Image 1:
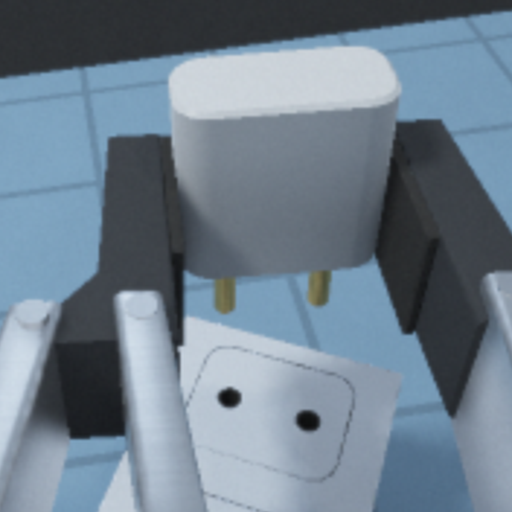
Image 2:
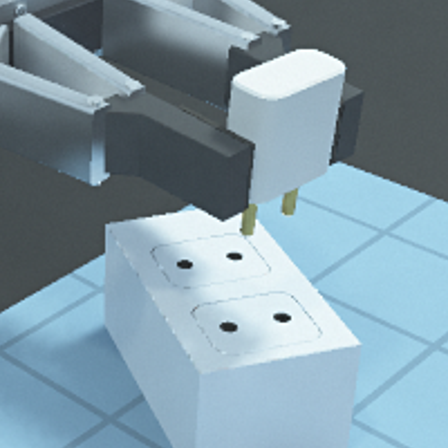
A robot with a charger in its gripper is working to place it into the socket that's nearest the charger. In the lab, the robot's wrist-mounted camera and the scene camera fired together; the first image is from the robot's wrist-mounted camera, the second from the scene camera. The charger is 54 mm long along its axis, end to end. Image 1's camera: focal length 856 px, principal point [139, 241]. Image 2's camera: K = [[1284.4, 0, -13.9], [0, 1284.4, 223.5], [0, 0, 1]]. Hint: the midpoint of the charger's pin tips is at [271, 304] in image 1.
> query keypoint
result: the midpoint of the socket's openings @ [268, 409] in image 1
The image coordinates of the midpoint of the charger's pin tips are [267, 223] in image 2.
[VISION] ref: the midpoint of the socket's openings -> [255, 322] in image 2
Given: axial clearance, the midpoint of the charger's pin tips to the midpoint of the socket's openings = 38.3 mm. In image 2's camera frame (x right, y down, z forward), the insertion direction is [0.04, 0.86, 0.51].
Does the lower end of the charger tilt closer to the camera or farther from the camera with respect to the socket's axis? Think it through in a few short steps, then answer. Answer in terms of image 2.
Lower end at [267, 223]
50 mm back along its center line: [288, 82]
If it were straight, that would be at [279, 78]
The difference has a component of 2.7 px closer to the camera
At about 1.4 px/mm, that's 2.7 / 1.4 = 1.9 mm
Its rear end leans asin(1.9 / 50) = 2° that way, so its lower end points farther from the camera
Answer: Farther
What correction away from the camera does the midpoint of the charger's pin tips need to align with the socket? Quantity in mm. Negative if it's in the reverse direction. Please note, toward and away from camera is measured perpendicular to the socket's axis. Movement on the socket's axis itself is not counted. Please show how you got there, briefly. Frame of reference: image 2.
Image 2: lower end at [267, 223], socket at [255, 322]
Image 1: lower end at [271, 304], socket at [268, 409]
Let g be the gap along the axis, d the offset away from image 2's camera, and s the offset to the right in image 2
s ≈ 1.1 mm
In image 2 it looks 31.7 mm out along the axis: 0.82 g + 0.57 d = 31.7
In image 1 it looks 21.0 mm out along the axis: 0.54 g - 0.66 d + 0.52 s = 21.0
Solving: g = 38.4 mm, d = 0.4 mm
Answer: -0.4
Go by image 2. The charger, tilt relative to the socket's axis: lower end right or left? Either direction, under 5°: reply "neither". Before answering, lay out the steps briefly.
Lower end at [267, 223]
50 mm back along its center line: [288, 82]
If it were straight, that would be at [279, 78]
The difference has a component of 8.9 px right
At about 3.45 px/mm, that's 8.9 / 3.45 = 2.6 mm
Its rear end leans asin(2.6 / 50) = 3° that way, so its lower end points left
Answer: neither
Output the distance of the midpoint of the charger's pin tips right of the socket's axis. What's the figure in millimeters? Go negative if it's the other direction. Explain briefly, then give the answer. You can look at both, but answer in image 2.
Lower end at [267, 223], socket at [255, 322]
Gap along the axis ≈ 38.3 mm
Pushed straight in, it lands at [259, 321]
Its miss has a component of 3.3 px right
Scale that way ≈ 3.08 px/mm
Offset = 3.3 / 3.08 = 1.1 mm
Answer: 1.1
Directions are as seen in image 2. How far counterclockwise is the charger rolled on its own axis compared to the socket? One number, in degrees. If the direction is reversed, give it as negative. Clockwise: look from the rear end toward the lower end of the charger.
24
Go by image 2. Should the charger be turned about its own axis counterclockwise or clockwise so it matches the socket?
Clockwise
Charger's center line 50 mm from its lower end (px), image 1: [281, 96]
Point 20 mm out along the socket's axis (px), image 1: [272, 359]
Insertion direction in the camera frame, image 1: [0.06, 0.69, 0.72]
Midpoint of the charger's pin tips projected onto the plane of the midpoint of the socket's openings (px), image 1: [263, 407]
